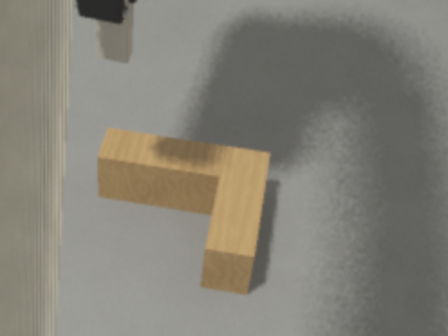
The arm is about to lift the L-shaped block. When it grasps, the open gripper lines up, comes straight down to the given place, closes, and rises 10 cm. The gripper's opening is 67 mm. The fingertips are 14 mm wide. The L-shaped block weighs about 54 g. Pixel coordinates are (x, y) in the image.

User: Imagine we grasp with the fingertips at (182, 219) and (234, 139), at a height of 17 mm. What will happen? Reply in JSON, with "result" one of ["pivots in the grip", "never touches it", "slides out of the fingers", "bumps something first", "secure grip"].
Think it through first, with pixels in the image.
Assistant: Way in: clear.
The fingers overlap it by 12 mm from their tips.
Width at the pads: 26 mm
Once gripped, the pads press on it about 10° from head-on.
Weight: about 54 g
Center of mass: (200, 196), 15 mm horizontally from the middle of where it's gripped
The pads can hold that.
Answer: {"result": "secure grip"}
